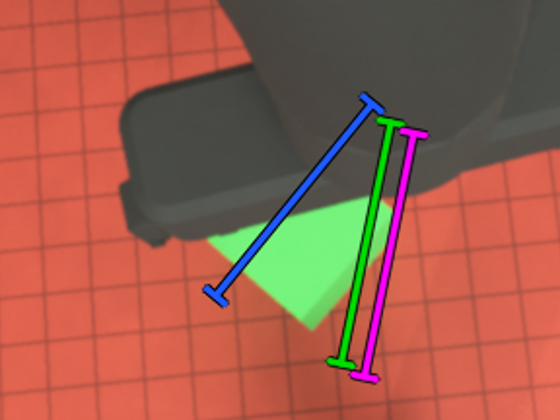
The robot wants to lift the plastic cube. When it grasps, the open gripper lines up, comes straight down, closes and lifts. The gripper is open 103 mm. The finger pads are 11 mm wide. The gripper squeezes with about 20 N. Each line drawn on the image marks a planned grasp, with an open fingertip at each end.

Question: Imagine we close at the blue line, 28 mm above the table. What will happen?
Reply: It's held firmly, and lifts cleanly.
